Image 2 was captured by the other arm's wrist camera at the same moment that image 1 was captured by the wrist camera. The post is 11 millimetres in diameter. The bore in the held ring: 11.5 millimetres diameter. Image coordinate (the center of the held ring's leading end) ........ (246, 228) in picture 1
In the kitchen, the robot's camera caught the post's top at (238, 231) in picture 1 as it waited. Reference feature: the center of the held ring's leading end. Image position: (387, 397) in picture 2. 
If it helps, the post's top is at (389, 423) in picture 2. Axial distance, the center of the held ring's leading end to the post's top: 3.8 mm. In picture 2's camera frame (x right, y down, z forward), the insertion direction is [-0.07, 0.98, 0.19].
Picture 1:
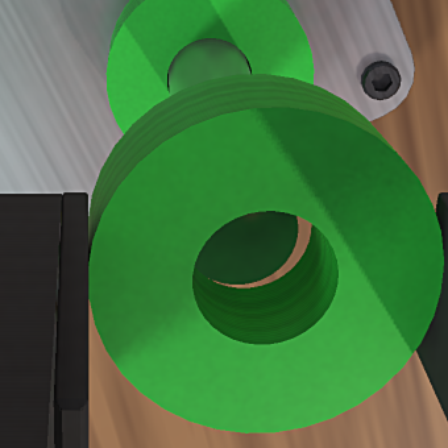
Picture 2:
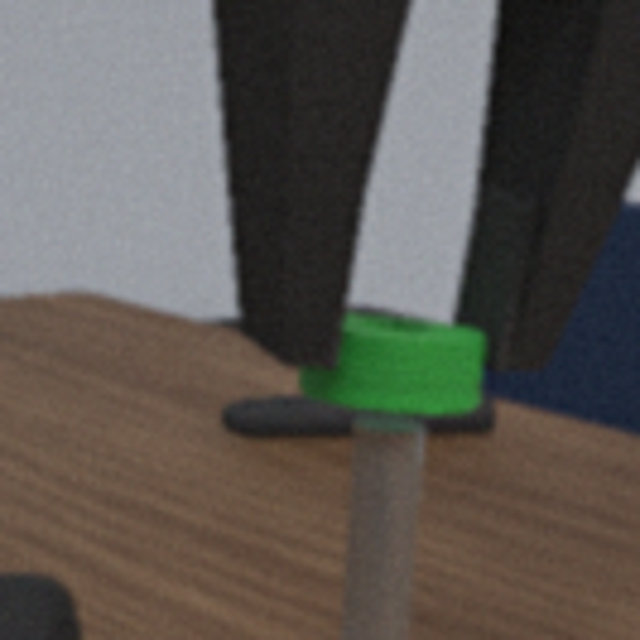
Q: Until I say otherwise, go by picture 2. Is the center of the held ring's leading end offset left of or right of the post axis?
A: Left
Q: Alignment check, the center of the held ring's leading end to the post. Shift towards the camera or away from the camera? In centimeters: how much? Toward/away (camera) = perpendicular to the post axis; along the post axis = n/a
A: Towards, 0.18 cm
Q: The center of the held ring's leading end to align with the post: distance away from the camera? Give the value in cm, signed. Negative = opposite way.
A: -0.18
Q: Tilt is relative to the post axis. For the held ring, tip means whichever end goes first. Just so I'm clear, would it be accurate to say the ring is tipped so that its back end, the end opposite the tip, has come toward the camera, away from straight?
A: No
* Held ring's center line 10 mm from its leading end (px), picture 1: (263, 273)
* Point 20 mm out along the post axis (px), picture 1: (257, 336)
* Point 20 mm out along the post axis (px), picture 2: (399, 296)
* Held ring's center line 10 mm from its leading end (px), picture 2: (393, 333)
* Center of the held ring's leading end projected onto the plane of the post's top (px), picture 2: (385, 420)
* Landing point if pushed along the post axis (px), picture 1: (242, 212)
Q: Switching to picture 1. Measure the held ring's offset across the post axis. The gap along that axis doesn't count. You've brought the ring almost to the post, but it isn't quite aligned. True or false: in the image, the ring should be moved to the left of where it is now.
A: True
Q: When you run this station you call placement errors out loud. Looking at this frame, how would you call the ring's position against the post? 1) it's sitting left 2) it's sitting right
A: 2
